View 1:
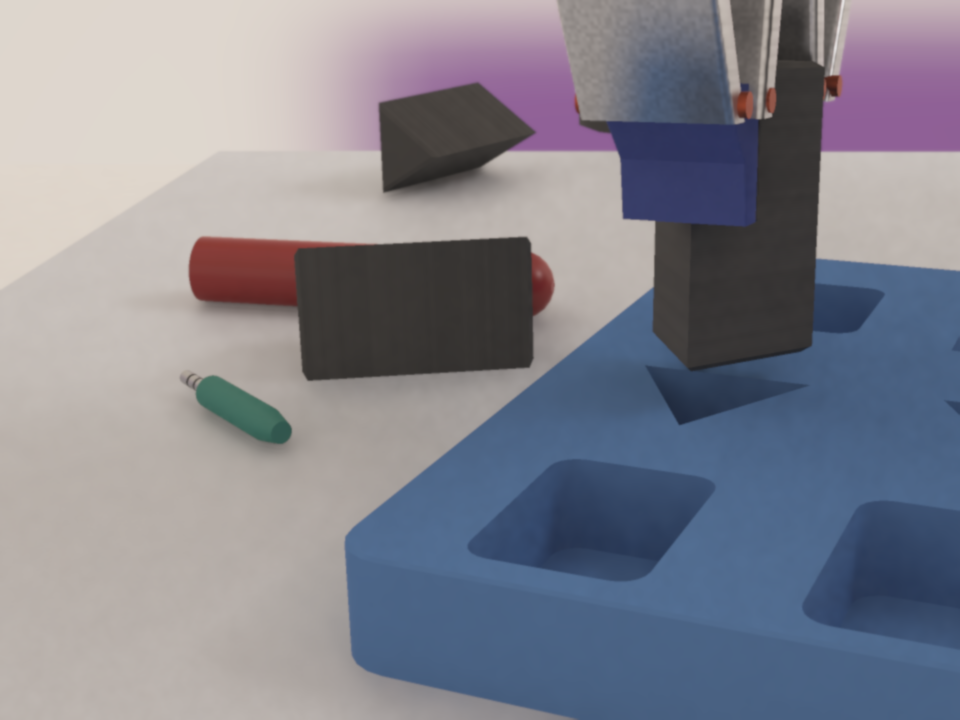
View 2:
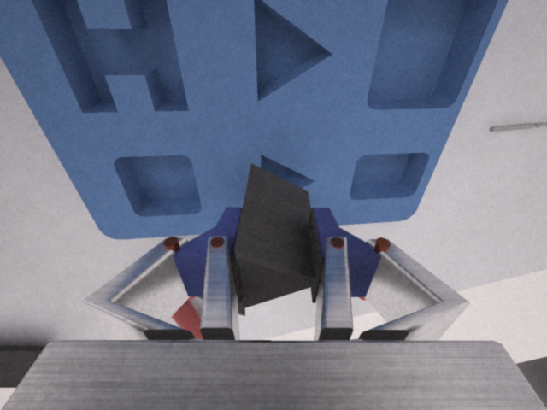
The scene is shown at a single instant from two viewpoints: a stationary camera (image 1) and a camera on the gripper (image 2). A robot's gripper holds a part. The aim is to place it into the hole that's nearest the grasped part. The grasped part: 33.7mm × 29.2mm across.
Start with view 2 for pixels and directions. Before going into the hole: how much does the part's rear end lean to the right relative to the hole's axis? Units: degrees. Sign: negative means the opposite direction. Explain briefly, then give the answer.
Tip at (271, 190)
50 mm back along its center line: (268, 267)
If it were straight, that would be at (282, 265)
The difference has a component of 14.8 px to the left
At about 2.72 px/mm, that's 14.8 / 2.72 = 5.4 mm
Its rear end leans asin(5.4 / 50) = 6° that way, so its tip points to the right
=> -6
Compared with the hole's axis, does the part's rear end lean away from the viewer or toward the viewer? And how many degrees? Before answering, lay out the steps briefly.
If it were straight, the part would be seen about 34° from end-on
It's seen about 35° from end-on
Its rear end leans 35 - 34 = 1° away from the viewer, so its tip points toward the viewer
=> Away, 1 degree
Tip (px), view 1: (716, 353)
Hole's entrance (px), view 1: (711, 390)
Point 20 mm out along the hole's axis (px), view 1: (713, 294)
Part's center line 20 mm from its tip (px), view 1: (719, 254)
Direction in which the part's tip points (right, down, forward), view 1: [0.00, 0.97, 0.22]
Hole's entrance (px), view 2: (280, 182)
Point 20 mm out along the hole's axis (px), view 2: (284, 204)
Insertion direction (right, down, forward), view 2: [-0.11, -0.58, 0.81]
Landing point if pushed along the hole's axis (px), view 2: (270, 184)
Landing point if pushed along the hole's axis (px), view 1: (716, 382)
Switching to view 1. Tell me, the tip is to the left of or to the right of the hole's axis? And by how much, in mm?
Right, 0.9 mm
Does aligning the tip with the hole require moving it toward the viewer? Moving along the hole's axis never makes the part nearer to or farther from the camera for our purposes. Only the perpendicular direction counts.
Yes
